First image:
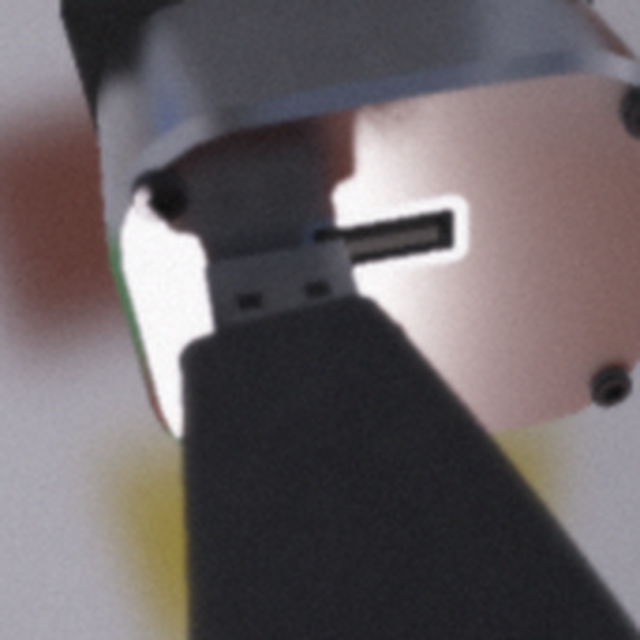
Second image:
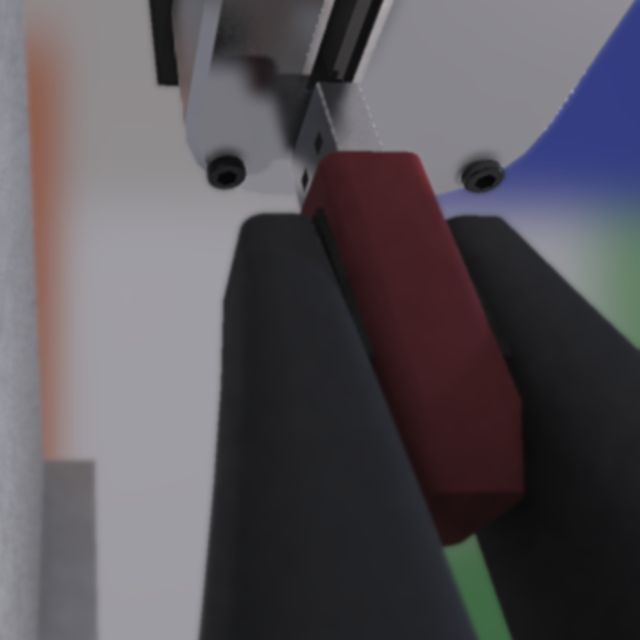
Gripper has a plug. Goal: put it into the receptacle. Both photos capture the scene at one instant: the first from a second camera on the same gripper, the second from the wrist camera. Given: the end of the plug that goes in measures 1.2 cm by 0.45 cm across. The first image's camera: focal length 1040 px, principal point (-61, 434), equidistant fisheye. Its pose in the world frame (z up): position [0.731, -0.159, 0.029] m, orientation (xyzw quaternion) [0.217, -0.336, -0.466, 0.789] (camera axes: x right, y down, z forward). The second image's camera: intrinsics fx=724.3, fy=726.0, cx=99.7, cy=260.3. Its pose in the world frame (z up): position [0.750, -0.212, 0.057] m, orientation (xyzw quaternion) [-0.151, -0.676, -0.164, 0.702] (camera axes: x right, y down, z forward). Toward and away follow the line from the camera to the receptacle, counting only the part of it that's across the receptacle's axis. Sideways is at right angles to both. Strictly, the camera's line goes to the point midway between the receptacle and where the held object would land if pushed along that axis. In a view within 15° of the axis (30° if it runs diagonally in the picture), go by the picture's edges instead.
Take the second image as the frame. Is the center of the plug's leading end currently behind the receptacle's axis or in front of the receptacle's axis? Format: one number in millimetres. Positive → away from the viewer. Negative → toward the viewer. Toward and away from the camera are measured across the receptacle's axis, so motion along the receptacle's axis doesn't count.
9
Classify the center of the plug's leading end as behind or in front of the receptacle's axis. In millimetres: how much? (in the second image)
9 mm behind
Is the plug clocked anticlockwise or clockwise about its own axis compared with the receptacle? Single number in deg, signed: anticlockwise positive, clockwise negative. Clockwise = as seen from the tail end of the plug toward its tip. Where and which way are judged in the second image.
0
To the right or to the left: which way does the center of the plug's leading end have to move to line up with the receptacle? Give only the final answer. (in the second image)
Right
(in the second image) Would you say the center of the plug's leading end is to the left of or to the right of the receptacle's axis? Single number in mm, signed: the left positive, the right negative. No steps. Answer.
5
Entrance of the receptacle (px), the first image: (386, 240)
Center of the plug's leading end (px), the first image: (275, 271)
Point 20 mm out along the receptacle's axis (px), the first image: (450, 419)
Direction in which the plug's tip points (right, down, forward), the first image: [0.08, -0.74, 0.67]
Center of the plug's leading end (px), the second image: (321, 125)
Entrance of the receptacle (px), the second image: (343, 44)
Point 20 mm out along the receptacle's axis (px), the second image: (397, 189)
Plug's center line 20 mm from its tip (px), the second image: (366, 271)
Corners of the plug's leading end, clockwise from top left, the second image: (316, 80), (359, 81), (326, 165), (288, 165)
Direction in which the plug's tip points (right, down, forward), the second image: [-0.02, -0.79, 0.62]
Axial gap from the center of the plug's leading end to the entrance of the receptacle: 1 mm
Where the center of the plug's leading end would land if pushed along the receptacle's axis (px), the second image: (319, 119)
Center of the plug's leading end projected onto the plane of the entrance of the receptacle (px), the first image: (273, 263)
